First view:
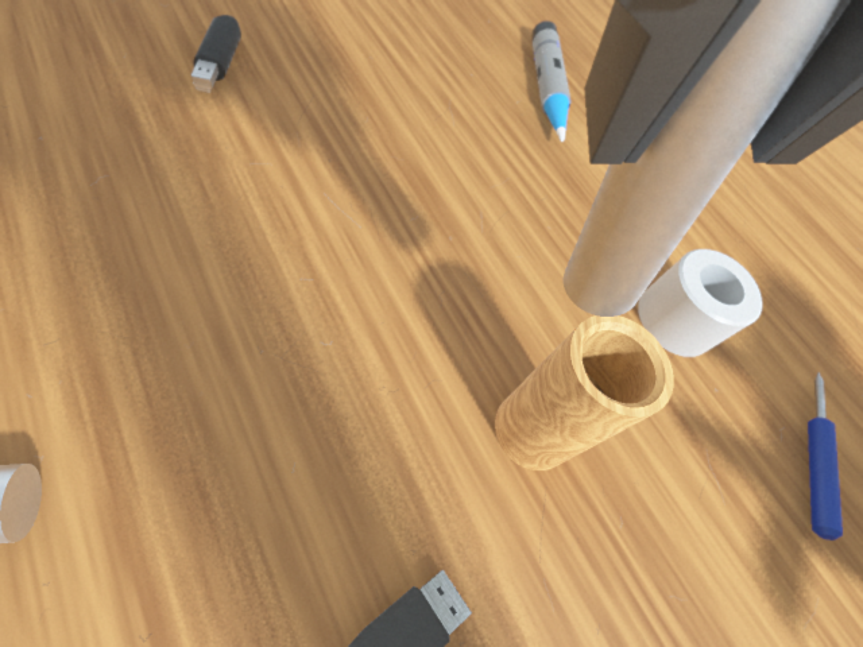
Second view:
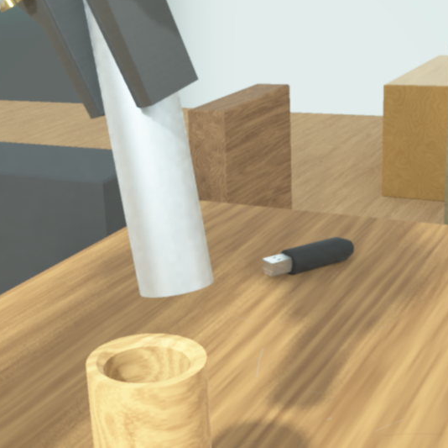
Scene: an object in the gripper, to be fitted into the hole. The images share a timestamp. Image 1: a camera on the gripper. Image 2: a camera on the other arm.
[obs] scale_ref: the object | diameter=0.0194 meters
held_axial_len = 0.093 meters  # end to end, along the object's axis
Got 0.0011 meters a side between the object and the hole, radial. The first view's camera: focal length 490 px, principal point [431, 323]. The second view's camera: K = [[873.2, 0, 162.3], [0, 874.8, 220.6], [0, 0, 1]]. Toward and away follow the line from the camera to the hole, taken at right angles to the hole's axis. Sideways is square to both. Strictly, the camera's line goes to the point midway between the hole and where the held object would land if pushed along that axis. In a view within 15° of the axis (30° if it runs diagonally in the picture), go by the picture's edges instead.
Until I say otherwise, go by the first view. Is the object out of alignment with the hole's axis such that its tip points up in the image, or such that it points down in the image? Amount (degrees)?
Down, 8 degrees

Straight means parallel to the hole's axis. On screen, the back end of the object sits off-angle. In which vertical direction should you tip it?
Down

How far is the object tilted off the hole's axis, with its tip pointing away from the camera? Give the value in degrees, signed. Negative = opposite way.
10

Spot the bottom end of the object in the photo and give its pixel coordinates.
[601, 284]

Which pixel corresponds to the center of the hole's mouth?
[622, 362]

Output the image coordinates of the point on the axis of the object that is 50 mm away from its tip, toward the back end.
[691, 120]

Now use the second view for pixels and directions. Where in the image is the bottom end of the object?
[176, 287]

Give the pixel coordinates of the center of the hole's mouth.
[146, 359]

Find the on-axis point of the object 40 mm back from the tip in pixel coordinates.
[148, 135]

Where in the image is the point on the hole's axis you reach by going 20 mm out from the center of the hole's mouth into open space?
[140, 283]

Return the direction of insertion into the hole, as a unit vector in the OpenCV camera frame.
[0.06, 0.95, 0.30]

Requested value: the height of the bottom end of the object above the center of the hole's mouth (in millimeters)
11.9 mm

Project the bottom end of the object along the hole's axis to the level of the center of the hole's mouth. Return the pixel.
[179, 329]

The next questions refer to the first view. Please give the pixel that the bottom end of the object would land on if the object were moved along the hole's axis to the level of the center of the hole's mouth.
[579, 307]

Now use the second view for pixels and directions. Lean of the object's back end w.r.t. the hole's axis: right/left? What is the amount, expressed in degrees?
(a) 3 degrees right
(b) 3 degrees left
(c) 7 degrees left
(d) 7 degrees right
c

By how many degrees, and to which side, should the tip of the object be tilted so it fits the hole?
7° to the left
